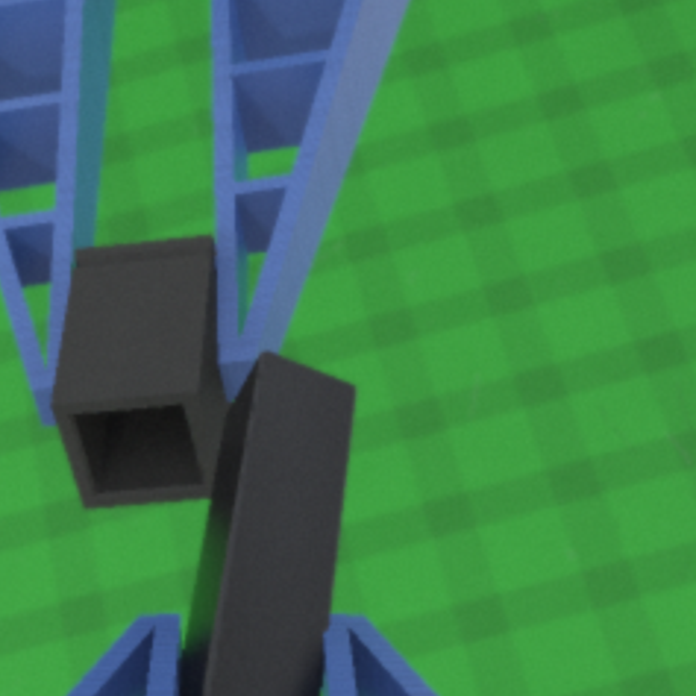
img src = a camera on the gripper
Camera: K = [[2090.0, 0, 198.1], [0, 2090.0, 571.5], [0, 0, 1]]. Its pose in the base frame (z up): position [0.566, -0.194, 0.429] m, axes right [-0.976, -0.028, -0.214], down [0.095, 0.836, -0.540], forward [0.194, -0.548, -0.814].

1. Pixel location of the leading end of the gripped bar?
[290, 403]
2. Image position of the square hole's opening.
[139, 452]
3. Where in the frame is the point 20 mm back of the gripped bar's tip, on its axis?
[268, 550]
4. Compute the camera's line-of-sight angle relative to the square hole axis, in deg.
44
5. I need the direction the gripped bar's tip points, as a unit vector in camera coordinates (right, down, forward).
[0.13, -0.71, 0.69]
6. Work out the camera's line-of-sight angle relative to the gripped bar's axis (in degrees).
41
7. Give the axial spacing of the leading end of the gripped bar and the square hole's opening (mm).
1
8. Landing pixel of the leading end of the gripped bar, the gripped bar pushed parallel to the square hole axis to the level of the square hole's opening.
[291, 393]
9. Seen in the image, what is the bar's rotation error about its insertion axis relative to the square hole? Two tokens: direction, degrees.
clockwise 32
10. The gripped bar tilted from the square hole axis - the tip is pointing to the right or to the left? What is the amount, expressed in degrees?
4° right
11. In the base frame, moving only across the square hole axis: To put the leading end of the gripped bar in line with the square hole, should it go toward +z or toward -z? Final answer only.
-z
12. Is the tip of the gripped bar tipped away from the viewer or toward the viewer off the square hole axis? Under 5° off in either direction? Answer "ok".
ok
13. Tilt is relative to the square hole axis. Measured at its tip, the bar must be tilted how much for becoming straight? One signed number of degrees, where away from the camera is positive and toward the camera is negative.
-2°
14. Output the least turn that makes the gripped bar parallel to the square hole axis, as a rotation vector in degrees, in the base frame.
[-3, -1, 3]
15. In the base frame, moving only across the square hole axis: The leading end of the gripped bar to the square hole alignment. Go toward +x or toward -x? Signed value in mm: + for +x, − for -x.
+16
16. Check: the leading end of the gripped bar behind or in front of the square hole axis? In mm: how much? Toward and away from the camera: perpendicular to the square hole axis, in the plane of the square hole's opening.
10 mm in front
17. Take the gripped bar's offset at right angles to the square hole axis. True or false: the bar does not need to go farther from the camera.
False
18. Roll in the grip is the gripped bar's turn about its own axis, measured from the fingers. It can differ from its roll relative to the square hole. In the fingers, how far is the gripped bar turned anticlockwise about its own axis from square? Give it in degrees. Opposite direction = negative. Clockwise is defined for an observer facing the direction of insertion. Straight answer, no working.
-23
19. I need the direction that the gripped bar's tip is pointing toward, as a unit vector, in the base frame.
[-0.06, -0.98, -0.21]
